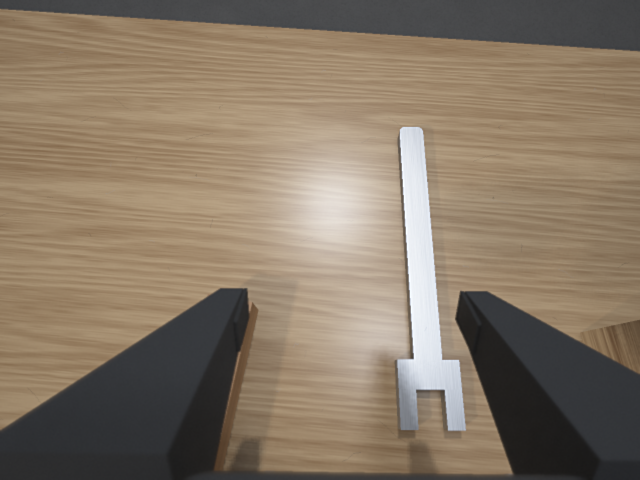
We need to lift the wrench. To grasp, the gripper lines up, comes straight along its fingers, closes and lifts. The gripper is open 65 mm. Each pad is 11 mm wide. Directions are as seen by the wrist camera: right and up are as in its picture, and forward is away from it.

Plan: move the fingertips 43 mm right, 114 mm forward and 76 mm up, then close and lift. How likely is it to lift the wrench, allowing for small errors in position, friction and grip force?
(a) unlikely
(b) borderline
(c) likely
c
